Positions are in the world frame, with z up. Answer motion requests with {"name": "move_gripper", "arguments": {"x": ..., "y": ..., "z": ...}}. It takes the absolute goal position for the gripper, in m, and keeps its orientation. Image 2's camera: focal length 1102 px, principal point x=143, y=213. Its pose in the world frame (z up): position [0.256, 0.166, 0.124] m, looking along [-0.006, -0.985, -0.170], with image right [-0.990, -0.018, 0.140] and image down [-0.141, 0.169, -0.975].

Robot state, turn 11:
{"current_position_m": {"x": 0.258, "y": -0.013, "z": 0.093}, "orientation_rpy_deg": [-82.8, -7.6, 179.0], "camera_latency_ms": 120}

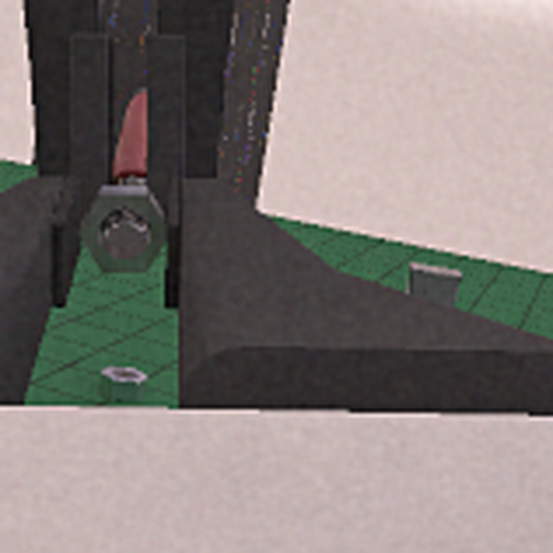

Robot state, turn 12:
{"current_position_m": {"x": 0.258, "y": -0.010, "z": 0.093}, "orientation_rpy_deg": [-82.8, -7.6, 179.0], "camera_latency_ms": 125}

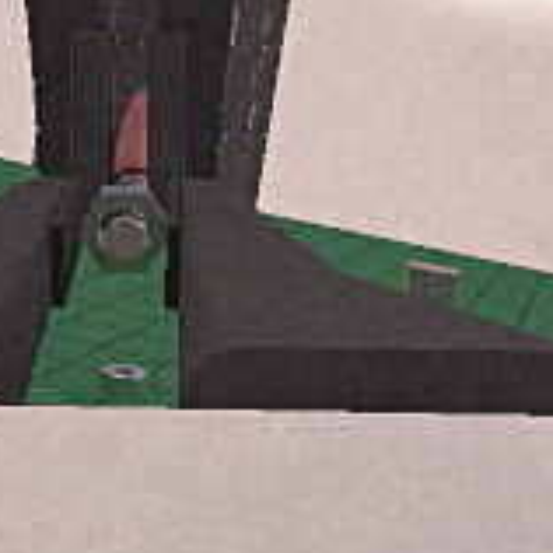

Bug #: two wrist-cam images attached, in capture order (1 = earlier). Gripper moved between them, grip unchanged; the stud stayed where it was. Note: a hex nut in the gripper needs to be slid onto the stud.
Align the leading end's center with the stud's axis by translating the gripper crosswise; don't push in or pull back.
{"name": "move_gripper", "arguments": {"x": 0.257, "y": -0.010, "z": 0.089}}
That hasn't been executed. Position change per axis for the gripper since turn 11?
{"x": 0.000, "y": 0.003, "z": 0.000}
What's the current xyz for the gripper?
{"x": 0.258, "y": -0.010, "z": 0.093}
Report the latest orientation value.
[-82.8, -7.6, 179.0]
